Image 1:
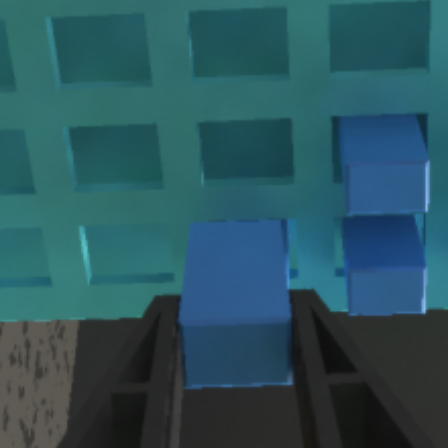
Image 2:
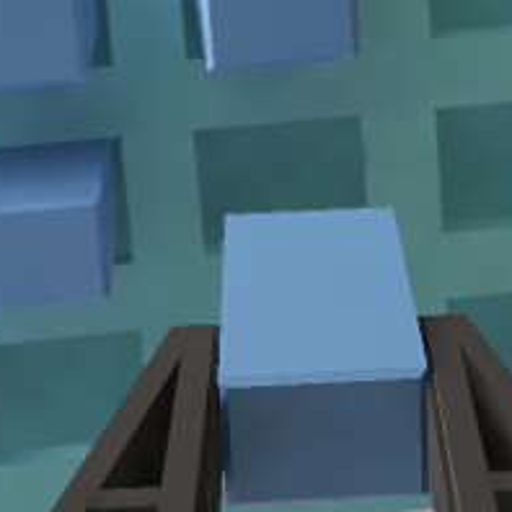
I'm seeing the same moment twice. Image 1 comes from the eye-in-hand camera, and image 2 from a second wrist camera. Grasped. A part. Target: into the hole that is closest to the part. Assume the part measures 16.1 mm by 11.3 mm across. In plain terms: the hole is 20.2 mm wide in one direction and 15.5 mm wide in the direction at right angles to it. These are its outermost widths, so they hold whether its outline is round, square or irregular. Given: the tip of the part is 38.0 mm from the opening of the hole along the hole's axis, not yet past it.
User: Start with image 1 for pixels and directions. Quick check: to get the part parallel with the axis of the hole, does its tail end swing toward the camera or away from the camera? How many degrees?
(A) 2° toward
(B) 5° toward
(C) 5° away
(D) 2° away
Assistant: C

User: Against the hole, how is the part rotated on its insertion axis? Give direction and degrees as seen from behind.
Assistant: Clockwise 2°

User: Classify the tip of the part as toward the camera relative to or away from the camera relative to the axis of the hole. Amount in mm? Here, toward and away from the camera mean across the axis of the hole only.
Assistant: away, 1.9 mm

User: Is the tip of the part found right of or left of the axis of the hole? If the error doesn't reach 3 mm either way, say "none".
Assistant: none

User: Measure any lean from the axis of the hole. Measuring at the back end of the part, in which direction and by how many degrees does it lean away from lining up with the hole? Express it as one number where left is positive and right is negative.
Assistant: -3°

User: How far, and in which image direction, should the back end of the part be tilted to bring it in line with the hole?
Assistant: 3° to the left
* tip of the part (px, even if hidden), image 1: (236,248)
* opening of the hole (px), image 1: (245,153)
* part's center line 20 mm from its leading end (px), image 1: (236,300)
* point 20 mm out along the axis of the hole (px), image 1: (241,194)
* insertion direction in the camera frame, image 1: [0.03, -0.45, 0.89]
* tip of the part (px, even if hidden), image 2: (311,263)
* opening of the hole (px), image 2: (284,185)
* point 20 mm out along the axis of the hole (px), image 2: (297,231)
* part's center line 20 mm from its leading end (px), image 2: (318,349)
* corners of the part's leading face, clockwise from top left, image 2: (232,218), (385,211), (387,306), (237,314)
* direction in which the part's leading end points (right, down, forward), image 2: [-0.07, -0.32, 0.95]
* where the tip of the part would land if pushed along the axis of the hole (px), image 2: (283,170)
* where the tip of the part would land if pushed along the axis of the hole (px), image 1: (246,161)

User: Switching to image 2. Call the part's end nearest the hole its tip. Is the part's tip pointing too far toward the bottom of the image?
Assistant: No
